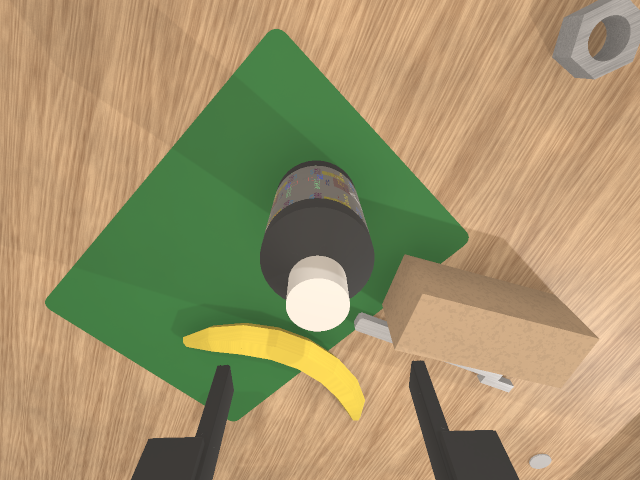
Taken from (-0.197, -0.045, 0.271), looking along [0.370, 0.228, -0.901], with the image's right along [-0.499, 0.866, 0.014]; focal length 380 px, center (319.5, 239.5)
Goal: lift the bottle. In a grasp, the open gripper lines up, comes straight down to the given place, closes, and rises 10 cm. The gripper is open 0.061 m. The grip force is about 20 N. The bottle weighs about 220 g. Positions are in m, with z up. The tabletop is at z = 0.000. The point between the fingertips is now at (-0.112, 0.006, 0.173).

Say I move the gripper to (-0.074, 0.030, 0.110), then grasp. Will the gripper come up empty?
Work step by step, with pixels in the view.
Open fingertips: (266, 349) and (378, 346)
Their height above the table: 0.110 m
Way in: clear.
Between the pads: nothing. They close 0.023 m to the side of it.
Answer: Yes
